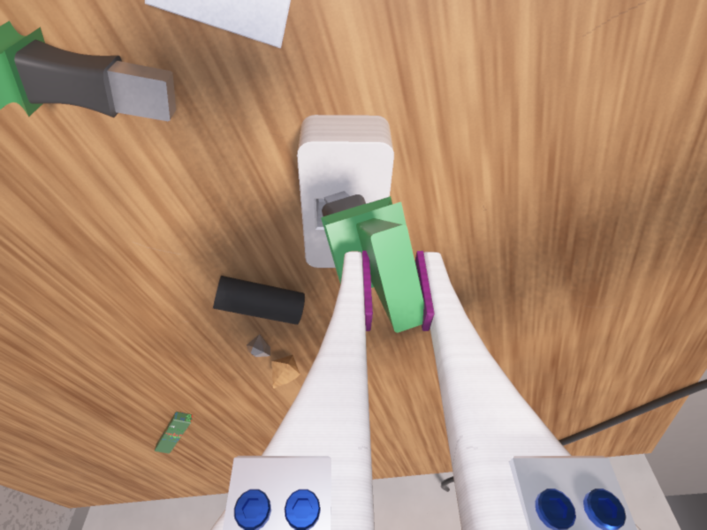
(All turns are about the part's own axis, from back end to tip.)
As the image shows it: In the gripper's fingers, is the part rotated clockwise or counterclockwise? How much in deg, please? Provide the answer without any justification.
counterclockwise, 16°

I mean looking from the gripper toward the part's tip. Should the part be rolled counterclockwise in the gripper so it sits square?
no
